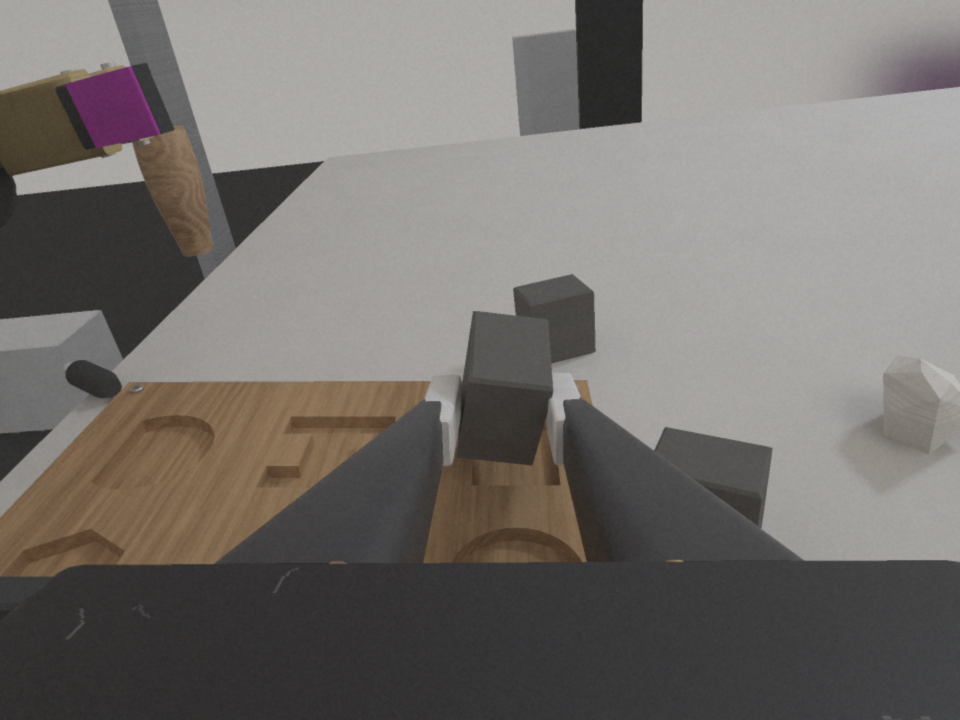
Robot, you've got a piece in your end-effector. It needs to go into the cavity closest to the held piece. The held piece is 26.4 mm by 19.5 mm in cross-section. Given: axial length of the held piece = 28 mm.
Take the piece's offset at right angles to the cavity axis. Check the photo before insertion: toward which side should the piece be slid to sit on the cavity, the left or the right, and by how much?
The right, 5 mm
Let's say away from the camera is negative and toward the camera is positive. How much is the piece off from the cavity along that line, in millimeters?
+3 mm
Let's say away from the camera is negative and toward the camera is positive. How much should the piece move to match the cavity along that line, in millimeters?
-3 mm
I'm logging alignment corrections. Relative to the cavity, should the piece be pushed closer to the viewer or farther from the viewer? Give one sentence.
It should be pushed farther from the viewer.
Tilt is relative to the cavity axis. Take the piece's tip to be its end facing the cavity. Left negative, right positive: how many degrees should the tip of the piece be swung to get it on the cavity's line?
9°
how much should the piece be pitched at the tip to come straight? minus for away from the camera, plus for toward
+12°
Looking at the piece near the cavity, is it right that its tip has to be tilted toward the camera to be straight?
Yes
